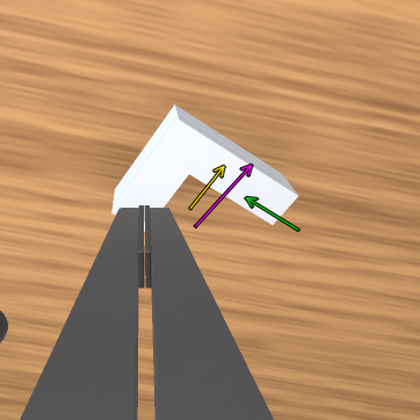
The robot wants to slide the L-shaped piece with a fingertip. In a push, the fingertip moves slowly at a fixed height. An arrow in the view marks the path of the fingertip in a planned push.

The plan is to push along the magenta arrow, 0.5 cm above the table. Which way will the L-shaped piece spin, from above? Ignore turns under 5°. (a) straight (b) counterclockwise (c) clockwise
b
